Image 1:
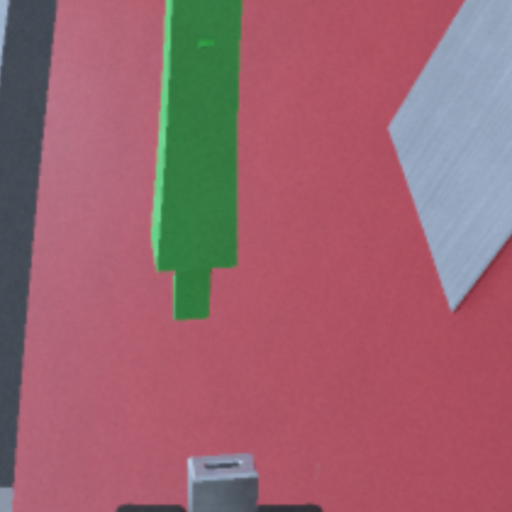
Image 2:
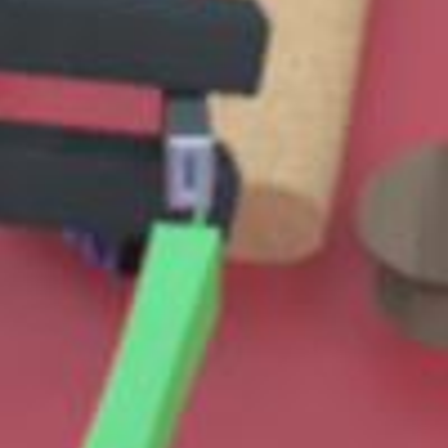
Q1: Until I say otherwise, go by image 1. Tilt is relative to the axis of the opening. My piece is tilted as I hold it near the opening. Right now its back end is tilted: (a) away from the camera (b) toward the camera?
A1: b
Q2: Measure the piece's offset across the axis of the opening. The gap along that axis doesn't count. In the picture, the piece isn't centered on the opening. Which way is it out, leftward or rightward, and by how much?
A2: Leftward, 3.7 mm
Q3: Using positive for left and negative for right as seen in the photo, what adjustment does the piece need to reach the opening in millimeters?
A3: -3.7 mm
